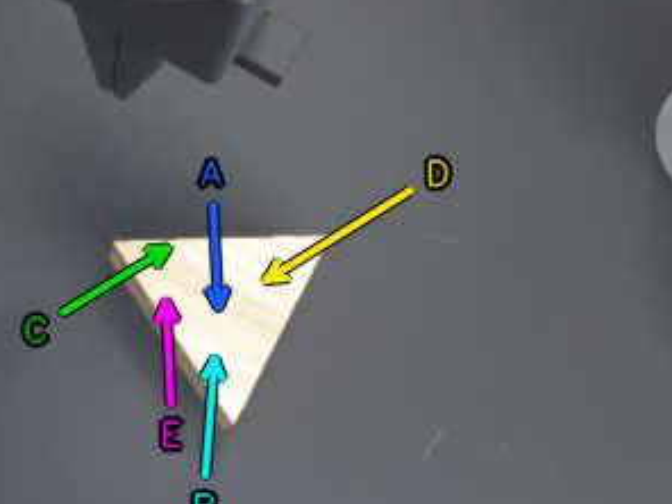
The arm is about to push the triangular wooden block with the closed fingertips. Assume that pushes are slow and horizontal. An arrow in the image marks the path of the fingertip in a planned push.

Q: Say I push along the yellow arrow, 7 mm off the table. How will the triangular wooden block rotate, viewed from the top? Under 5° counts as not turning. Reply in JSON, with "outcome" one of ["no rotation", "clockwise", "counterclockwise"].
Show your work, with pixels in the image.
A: The push goes from (410, 190) to (266, 279).
In the image, it goes mostly left.
The center of mass is at (220, 306).
The push's line passes through the center of mass.
Pushing left, through the center of mass, slides it with almost no turn.
Answer: {"outcome": "no rotation"}
